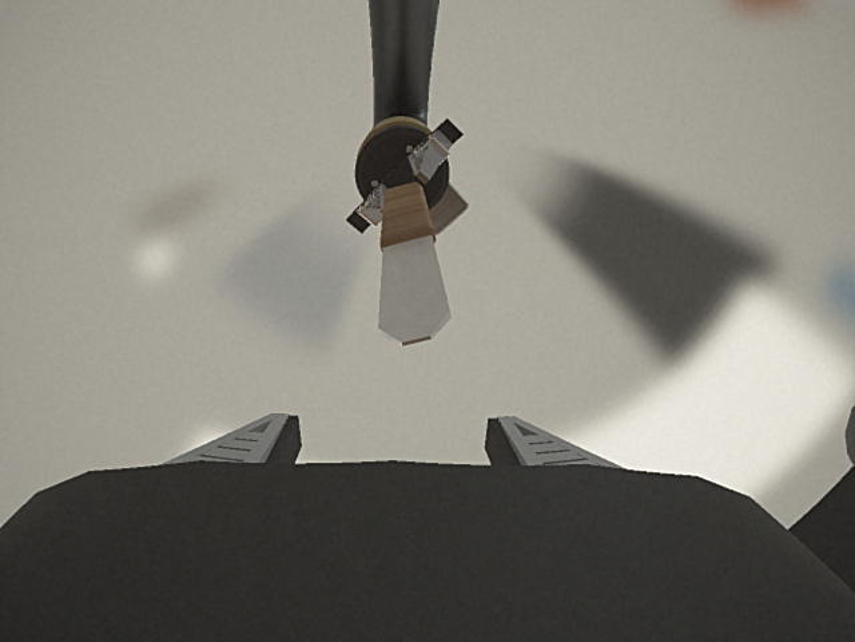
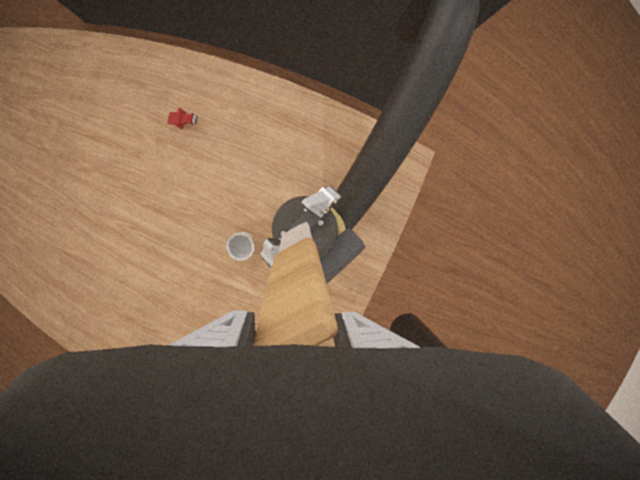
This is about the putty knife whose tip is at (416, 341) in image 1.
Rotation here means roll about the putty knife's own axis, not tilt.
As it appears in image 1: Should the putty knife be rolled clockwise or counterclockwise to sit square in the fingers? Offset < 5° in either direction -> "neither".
counterclockwise
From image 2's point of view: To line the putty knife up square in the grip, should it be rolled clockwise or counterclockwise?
clockwise
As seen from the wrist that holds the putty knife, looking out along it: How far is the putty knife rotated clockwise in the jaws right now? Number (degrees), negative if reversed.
-31
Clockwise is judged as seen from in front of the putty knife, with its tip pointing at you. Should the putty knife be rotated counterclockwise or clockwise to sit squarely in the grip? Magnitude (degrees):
counterclockwise, 31°
